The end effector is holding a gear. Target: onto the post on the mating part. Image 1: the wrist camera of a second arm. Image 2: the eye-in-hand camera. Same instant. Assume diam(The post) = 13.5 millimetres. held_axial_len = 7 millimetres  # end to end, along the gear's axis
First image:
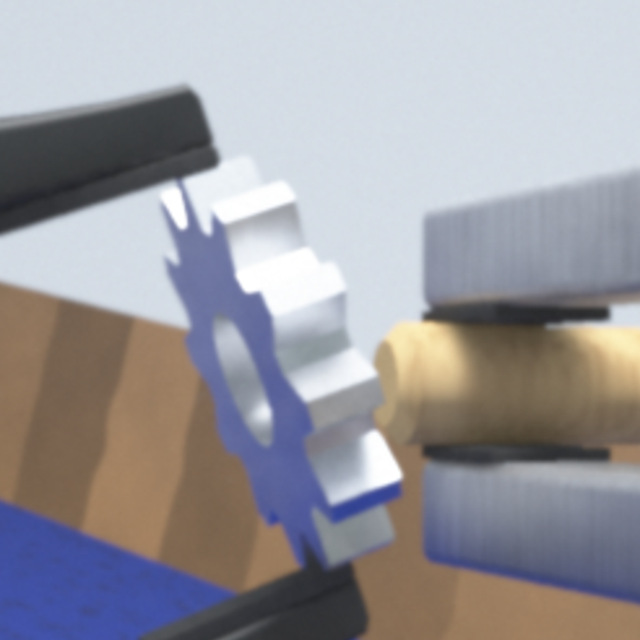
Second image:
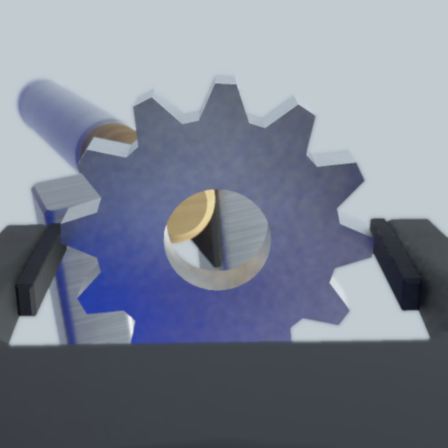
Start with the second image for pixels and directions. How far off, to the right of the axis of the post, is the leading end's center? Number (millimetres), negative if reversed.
3

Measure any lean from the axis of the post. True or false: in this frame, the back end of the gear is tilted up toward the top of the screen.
False

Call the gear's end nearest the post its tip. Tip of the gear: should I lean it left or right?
Left.

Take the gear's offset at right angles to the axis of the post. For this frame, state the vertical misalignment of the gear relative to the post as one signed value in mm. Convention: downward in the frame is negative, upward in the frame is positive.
-1 mm
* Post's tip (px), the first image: (384, 382)
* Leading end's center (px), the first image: (307, 355)
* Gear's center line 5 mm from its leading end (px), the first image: (264, 371)
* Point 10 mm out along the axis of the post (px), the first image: (295, 381)
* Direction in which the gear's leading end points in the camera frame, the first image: [0.87, -0.34, 0.35]
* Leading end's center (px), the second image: (217, 223)
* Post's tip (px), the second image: (179, 205)
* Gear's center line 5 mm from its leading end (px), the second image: (217, 235)
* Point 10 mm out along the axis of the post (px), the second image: (200, 222)
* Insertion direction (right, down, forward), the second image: [-0.35, -0.28, 0.89]
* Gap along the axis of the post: 9 mm
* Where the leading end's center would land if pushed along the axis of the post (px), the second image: (196, 209)
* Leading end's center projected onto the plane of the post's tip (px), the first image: (387, 357)
